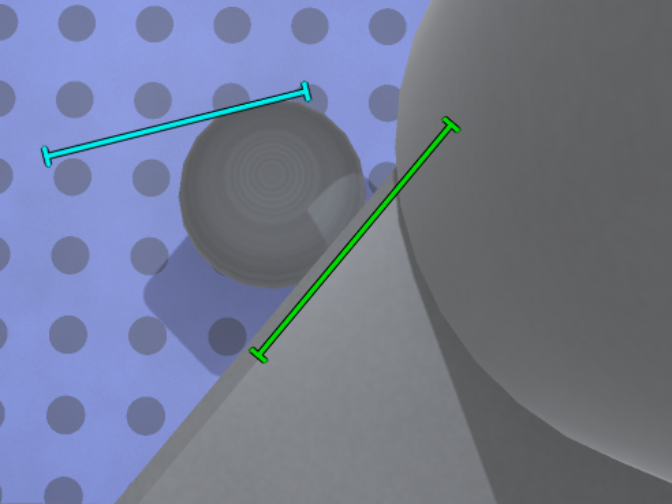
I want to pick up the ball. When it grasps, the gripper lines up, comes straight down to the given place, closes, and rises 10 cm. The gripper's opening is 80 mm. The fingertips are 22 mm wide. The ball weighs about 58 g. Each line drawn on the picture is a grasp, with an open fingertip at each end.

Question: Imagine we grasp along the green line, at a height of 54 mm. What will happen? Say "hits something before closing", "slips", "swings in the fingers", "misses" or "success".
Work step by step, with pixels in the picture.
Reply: Open fingertips: (258, 355) and (451, 124)
Way in: clear.
Between the pads: nothing. They close 2 mm short of it.
Answer: misses
